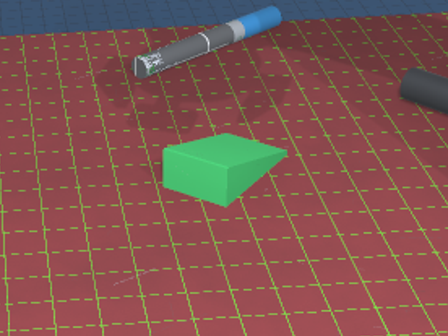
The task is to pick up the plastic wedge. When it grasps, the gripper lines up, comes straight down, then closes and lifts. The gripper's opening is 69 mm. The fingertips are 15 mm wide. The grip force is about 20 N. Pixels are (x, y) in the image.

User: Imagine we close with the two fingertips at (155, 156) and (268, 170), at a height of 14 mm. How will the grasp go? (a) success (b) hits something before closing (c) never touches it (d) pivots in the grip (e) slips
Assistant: a
